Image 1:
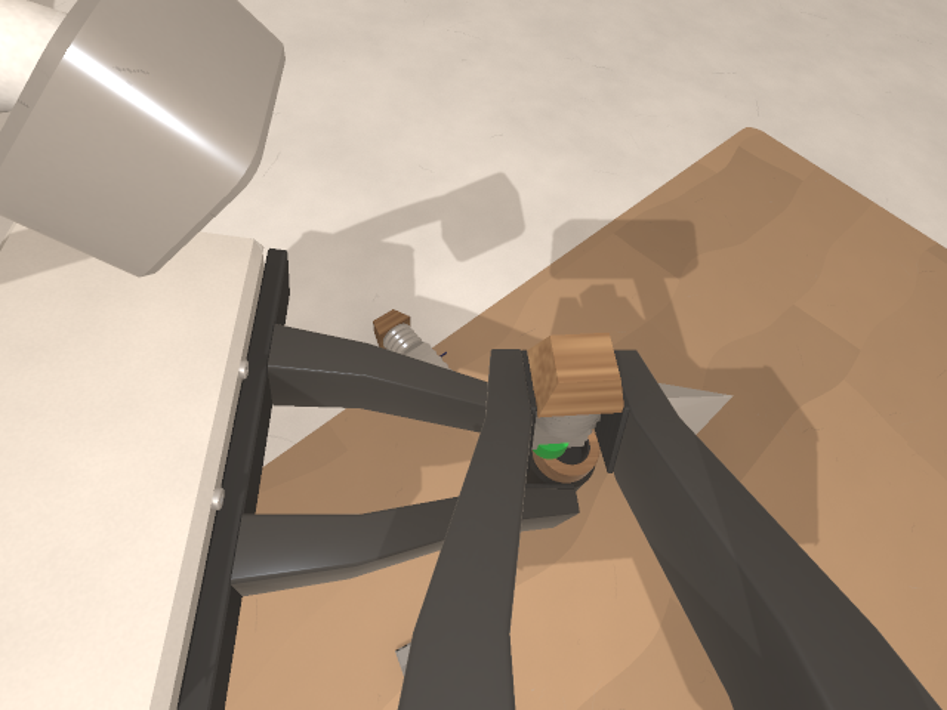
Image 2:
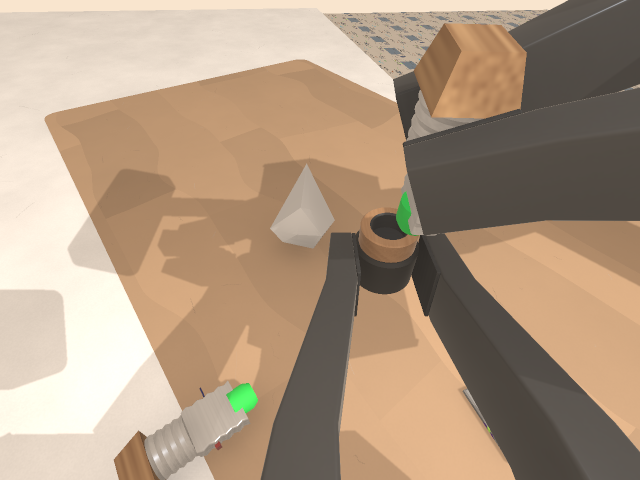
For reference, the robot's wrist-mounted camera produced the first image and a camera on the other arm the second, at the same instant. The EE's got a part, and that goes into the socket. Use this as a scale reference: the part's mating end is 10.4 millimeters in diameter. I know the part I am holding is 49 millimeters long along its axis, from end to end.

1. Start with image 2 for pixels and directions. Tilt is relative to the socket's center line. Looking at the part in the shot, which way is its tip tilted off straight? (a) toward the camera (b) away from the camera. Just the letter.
b
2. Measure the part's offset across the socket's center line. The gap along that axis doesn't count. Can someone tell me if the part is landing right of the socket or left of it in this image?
It's landing right of it.
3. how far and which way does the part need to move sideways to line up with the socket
6.4 mm left
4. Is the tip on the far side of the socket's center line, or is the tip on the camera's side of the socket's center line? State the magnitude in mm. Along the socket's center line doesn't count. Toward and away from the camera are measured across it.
Camera's side, 8.2 mm
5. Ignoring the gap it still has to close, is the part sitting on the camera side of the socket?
Yes
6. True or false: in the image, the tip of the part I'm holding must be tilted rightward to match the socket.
True
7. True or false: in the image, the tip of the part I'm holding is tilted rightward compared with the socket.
False
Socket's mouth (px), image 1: (569, 443)
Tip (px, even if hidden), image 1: (546, 444)
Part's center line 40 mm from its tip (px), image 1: (575, 377)
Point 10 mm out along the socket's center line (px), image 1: (579, 430)
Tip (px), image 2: (412, 225)
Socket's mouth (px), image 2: (390, 225)
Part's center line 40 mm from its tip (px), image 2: (464, 87)
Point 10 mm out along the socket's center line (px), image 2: (395, 201)
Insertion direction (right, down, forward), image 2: [0.00, 0.70, 0.72]
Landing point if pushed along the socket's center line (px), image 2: (406, 247)
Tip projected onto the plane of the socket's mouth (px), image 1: (538, 455)
